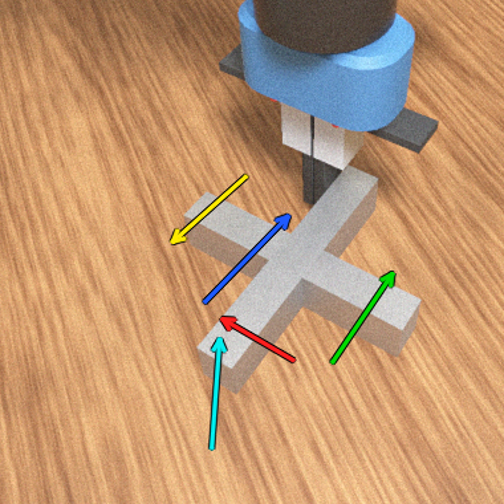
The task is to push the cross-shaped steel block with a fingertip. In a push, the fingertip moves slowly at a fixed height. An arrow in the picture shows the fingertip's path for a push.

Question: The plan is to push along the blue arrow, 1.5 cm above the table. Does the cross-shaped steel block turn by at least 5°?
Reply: Yes.
